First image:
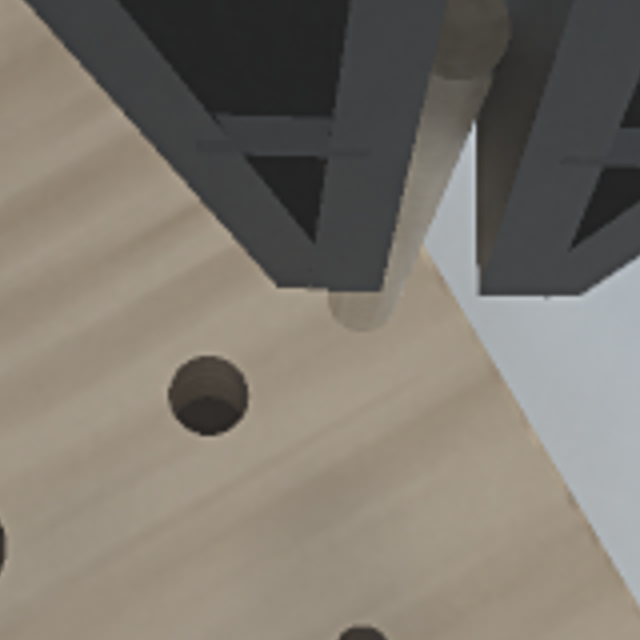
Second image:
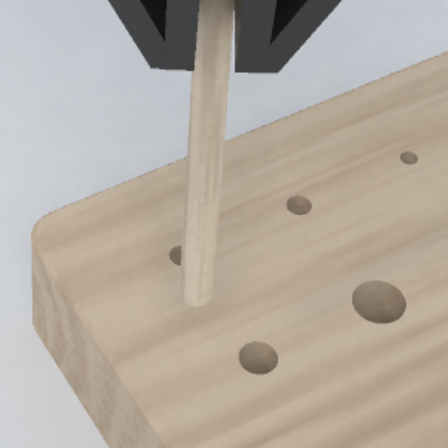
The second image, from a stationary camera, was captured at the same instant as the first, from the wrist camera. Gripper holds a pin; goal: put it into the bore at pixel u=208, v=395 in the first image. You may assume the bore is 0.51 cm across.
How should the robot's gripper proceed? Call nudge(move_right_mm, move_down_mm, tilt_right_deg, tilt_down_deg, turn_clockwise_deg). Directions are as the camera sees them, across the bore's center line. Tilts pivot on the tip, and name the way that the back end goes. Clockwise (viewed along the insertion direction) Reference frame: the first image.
nudge(-8.9, 2.9, -1, -2, 0)
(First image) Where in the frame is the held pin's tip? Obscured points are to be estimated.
(361, 297)
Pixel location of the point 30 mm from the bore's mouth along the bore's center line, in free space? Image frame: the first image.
(208, 295)
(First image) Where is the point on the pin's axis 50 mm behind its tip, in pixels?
(437, 84)
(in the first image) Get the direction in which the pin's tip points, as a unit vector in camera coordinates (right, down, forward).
[-0.08, -0.01, 1.00]
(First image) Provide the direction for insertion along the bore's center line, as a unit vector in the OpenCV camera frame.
[-0.06, 0.03, 1.00]
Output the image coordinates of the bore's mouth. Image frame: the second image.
(258, 357)
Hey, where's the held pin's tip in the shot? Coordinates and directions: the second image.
(196, 293)
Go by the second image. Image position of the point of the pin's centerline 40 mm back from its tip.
(212, 46)
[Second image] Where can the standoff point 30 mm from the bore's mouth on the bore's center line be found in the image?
(278, 204)
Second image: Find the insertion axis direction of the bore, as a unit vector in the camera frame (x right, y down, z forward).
[-0.02, 0.74, 0.67]
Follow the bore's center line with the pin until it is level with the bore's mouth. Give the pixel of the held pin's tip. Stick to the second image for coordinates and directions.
(189, 374)
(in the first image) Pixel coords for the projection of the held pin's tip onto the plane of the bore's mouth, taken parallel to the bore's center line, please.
(348, 352)
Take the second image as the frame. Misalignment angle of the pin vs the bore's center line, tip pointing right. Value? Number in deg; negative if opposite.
1
